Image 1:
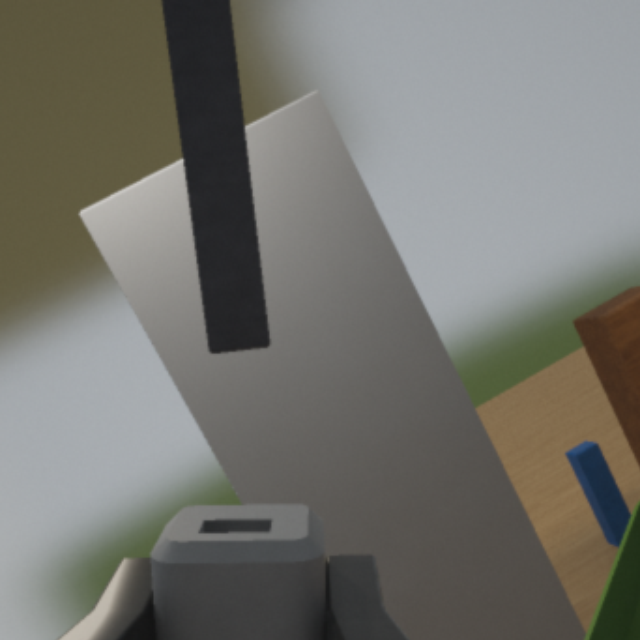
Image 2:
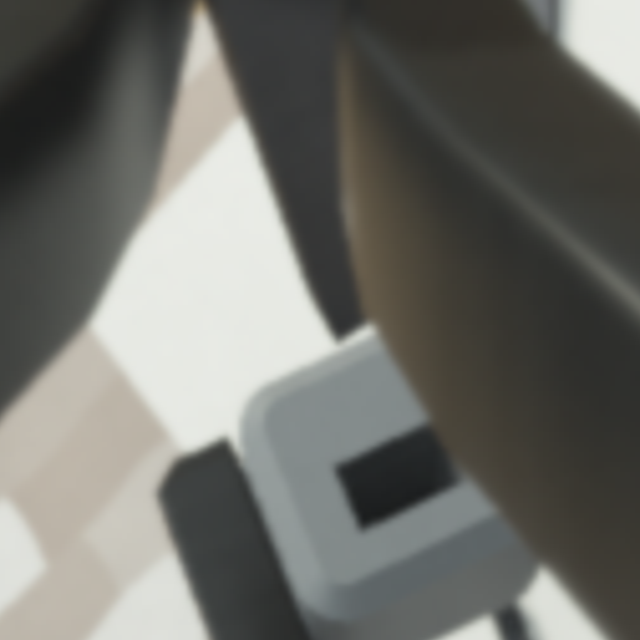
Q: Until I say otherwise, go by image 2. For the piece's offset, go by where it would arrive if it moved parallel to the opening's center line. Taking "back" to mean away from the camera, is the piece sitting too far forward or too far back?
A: too far back
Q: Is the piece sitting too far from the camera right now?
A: Yes
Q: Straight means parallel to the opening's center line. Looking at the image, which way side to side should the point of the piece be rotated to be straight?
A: Left
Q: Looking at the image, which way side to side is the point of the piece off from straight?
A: Right
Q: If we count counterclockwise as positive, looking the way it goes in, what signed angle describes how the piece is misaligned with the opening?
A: 5°
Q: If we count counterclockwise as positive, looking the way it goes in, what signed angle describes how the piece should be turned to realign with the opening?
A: -5°
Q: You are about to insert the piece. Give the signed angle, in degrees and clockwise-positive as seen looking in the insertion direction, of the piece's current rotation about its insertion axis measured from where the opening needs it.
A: -5°
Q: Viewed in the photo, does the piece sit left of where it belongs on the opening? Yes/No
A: Yes
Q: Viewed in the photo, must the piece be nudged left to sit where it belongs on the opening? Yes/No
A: No
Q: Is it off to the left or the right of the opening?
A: left
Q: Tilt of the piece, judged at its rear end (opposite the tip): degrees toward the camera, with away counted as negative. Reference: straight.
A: 2°
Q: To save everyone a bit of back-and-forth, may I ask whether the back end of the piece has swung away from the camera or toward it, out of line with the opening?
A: Toward
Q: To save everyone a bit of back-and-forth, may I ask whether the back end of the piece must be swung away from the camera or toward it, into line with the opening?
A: Away
